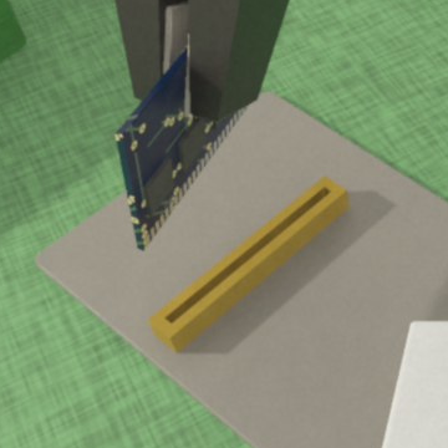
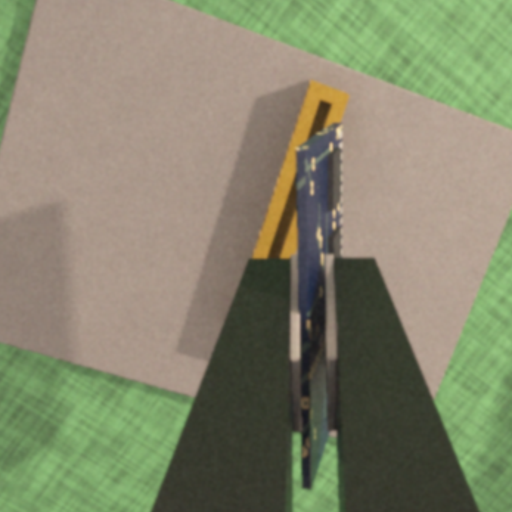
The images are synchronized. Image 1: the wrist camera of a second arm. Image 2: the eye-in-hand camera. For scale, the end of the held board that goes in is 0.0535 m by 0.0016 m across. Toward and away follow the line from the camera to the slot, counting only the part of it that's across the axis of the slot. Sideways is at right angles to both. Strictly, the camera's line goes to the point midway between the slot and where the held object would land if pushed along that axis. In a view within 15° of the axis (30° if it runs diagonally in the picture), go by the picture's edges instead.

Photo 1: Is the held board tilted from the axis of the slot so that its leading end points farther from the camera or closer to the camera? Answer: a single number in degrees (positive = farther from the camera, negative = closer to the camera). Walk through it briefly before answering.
Leading end at [201, 166]
10 mm back along its center line: [199, 140]
If it were straight, that would be at [192, 137]
The difference has a component of 4.0 px closer to the camera
At about 2.99 px/mm, that's 4.0 / 2.99 = 1.3 mm
Its back end leans asin(1.3 / 10) = 7° that way, so its leading end points farther from the camera
Answer: 7
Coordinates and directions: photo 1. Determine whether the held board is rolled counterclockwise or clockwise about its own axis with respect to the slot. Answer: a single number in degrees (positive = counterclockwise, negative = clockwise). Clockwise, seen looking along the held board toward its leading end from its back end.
20
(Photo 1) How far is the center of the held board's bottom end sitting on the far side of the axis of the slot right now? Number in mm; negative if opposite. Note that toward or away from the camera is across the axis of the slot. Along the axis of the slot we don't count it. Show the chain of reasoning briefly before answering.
Photo 1: leading end at [201, 166], slot at [252, 251]
Photo 2: leading end at [338, 264], slot at [285, 222]
Let g be the gap along the axis, d the offset away from photo 1's camera, and s the offset to the right in photo 1
s ≈ -5.7 mm
In photo 1 it looks 23.1 mm out along the axis: 0.64 g + 0.77 d + 0.01 s = 23.1
In photo 2 it looks 9.9 mm across the axis (right is positive): 0.66 d - 0.75 s = 9.9
Solving: g = 25.9 mm, d = 8.5 mm
Answer: 8.5
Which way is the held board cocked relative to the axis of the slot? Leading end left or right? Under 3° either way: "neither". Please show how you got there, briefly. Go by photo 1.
Leading end at [201, 166]
10 mm back along its center line: [199, 140]
If it were straight, that would be at [192, 137]
The difference has a component of 5.8 px right
At about 4.47 px/mm, that's 5.8 / 4.47 = 1.3 mm
Its back end leans asin(1.3 / 10) = 7° that way, so its leading end points left
Answer: Left
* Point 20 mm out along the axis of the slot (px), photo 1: [237, 200]
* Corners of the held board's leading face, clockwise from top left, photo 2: [333, 126], [342, 126], [342, 390], [334, 389]
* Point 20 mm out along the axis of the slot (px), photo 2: [285, 244]
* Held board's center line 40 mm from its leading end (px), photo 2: [304, 327]
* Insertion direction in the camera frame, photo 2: [-0.12, -0.32, 0.94]
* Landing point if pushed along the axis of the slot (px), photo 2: [331, 234]
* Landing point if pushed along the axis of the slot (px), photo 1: [223, 233]
